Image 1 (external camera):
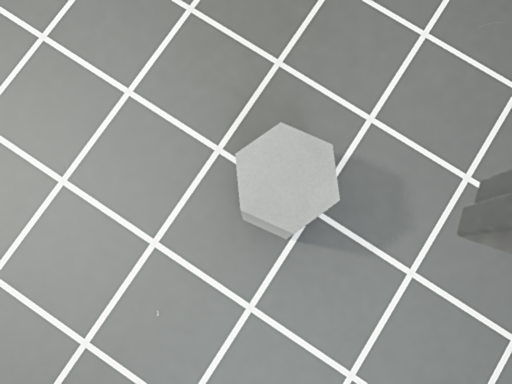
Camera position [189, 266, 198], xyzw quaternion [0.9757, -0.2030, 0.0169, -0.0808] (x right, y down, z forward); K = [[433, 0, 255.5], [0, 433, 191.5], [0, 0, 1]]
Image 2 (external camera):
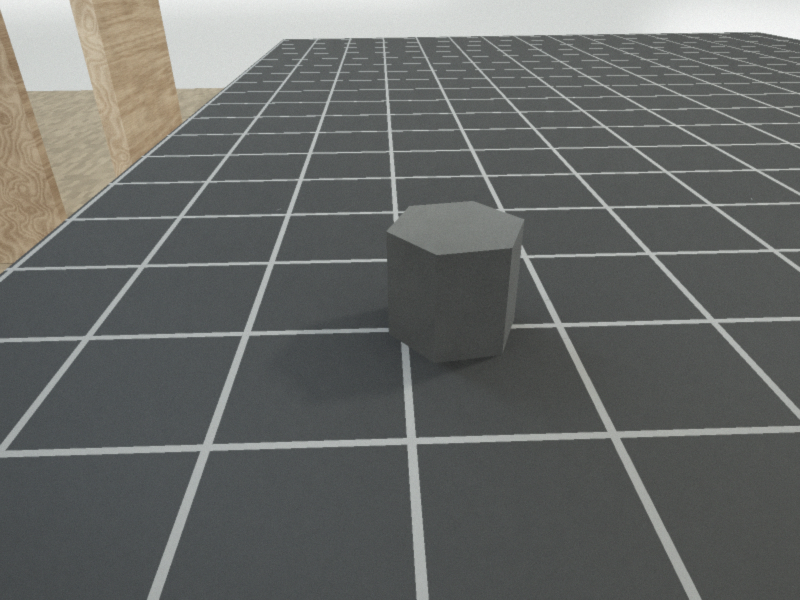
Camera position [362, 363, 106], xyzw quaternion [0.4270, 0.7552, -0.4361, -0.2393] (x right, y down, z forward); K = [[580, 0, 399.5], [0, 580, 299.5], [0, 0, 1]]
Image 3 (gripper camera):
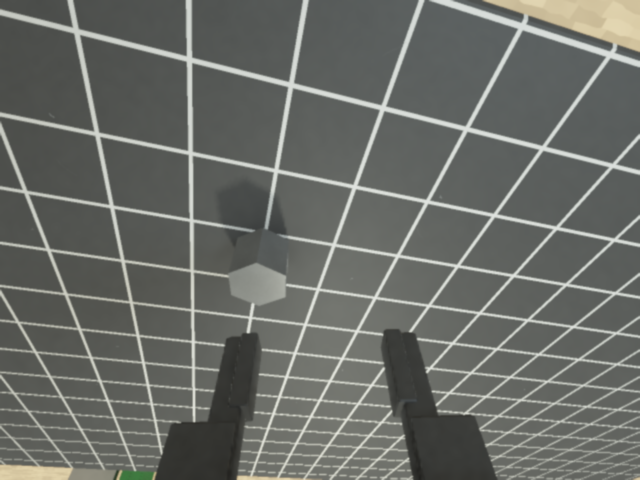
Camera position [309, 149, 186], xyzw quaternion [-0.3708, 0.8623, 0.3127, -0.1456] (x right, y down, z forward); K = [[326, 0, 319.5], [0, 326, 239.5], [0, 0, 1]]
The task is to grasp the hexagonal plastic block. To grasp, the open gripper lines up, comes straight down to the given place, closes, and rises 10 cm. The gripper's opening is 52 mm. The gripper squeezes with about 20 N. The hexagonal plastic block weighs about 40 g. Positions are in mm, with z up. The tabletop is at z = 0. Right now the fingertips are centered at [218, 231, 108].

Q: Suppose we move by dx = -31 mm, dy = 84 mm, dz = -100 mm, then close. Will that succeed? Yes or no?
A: No

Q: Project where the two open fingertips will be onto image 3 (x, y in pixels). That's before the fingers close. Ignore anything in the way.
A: [237, 289] and [301, 287]

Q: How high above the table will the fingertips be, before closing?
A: 8 mm

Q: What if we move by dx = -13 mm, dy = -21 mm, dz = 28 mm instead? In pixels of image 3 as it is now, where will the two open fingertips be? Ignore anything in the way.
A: [317, 404] and [464, 400]

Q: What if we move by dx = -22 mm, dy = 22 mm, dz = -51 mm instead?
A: [274, 296] and [359, 294]

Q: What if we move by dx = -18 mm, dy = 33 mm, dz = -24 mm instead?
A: [251, 339] and [345, 337]

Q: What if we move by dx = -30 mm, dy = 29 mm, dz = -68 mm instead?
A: [278, 286] and [356, 284]
